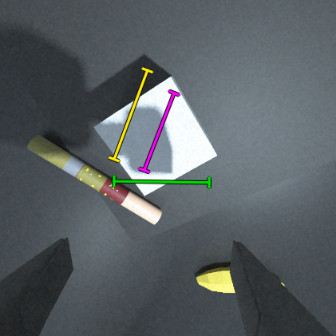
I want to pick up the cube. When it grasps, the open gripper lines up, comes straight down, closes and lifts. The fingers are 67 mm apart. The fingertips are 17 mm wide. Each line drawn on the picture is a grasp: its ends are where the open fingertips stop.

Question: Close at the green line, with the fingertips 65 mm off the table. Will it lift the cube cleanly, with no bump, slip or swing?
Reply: No
